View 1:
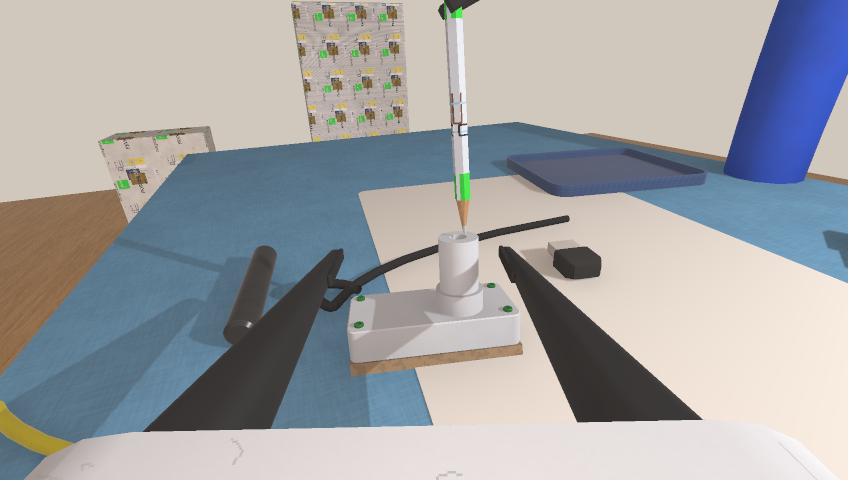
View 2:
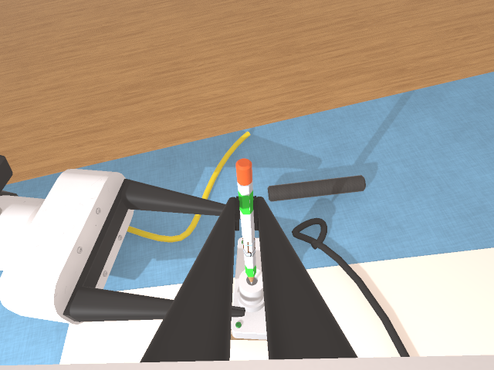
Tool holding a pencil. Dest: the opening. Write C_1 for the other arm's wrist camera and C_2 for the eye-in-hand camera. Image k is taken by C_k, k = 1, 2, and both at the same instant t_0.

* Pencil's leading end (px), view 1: [464, 234]
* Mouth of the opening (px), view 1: [458, 236]
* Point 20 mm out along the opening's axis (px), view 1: [457, 194]
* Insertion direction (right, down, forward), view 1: [0.05, 0.95, 0.30]
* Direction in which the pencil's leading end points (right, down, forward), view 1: [0.08, 0.94, 0.34]
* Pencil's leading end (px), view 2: [251, 283]
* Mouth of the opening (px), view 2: [252, 279]
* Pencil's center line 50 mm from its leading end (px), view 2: [249, 247]
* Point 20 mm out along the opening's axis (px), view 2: [252, 268]
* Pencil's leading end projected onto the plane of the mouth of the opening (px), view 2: [251, 284]
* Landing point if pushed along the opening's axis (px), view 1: [464, 236]

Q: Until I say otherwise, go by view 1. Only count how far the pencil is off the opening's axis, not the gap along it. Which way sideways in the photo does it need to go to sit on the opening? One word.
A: left

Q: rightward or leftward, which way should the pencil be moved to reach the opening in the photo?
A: leftward

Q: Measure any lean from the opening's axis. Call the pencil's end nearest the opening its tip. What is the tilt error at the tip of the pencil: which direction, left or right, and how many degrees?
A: Right, 1.7°

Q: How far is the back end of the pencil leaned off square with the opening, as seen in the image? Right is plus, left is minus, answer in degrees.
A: -1.7°

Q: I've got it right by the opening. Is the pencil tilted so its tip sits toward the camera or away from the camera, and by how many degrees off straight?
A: Tip away from the camera, 2.2°

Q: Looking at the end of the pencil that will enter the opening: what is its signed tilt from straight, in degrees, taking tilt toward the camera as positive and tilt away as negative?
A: -2.2°

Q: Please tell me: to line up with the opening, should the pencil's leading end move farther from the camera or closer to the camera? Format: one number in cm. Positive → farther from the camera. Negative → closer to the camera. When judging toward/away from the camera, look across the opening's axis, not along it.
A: -0.05

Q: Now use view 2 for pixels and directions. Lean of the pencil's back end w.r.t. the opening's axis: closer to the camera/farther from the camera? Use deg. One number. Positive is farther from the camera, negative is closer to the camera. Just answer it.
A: 2.2

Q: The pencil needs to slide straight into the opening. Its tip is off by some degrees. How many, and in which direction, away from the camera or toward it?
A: 2.2 degrees, toward the camera.
